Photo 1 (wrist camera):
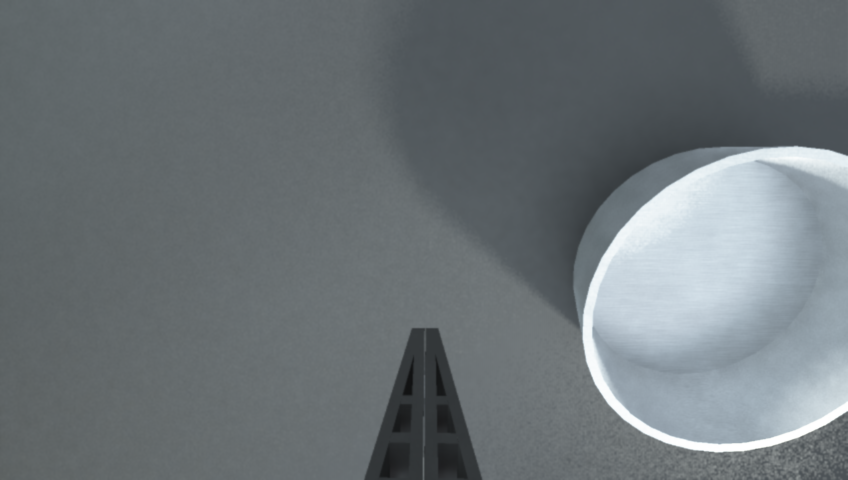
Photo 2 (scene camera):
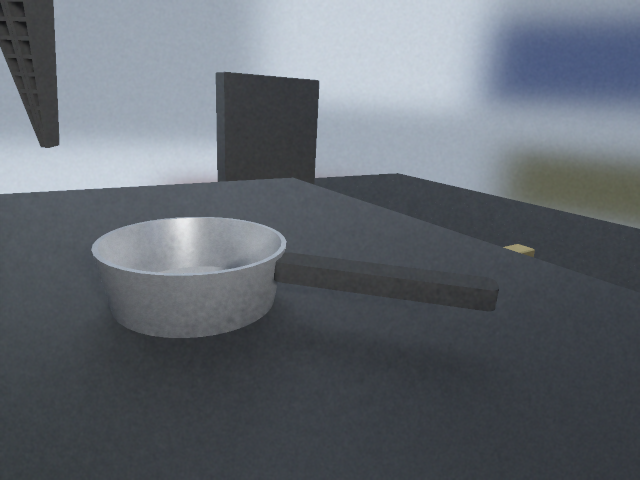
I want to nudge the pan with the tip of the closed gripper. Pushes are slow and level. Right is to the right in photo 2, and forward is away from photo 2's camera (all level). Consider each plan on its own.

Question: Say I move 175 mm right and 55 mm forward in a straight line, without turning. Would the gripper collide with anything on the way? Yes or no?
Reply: No

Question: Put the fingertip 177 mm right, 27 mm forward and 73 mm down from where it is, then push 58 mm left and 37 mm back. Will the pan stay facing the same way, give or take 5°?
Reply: No.

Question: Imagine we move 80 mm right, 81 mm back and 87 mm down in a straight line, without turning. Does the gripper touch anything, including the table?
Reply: Yes

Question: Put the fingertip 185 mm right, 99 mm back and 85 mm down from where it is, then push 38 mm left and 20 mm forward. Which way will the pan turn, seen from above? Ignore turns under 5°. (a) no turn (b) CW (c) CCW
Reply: b

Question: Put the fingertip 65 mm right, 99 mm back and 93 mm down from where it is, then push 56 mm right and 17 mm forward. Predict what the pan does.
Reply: It slides, and turns counterclockwise by about 20° (seen from above).

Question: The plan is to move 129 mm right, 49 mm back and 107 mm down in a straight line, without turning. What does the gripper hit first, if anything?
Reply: The pan

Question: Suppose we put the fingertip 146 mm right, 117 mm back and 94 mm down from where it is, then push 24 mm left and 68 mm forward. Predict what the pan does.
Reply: It slides, and turns clockwise by about 20° (seen from above).

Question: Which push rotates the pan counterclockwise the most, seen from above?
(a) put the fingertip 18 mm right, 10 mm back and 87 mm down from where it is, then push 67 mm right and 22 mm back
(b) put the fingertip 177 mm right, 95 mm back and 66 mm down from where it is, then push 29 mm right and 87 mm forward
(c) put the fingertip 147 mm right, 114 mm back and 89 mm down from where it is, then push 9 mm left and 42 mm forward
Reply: (b)

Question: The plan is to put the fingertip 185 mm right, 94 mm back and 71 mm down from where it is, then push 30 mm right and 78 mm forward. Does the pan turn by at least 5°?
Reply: Yes.

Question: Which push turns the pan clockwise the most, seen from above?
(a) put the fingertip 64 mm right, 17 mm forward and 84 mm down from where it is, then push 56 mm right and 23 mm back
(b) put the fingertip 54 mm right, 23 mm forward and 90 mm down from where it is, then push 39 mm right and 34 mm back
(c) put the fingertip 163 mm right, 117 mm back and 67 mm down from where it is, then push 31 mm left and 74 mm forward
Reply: (a)
